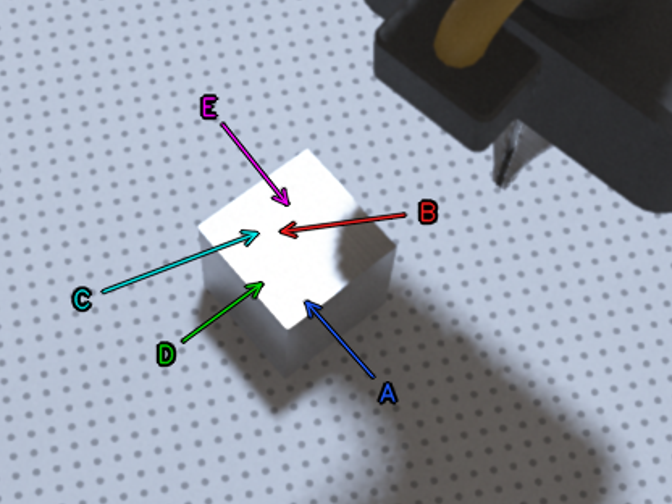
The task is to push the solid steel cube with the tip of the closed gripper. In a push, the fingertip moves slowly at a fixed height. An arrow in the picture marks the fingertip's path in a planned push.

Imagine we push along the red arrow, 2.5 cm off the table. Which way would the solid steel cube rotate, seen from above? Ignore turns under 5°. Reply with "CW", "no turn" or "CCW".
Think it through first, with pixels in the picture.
The push goes from (404, 214) to (281, 231).
In the picture, it goes mostly left.
The center of mass is at (295, 266). Projected to the push's height, it's at (295, 271).
The push's line passes above the center of mass.
Pushing left, above the center of mass, turns it counterclockwise.
Answer: CCW
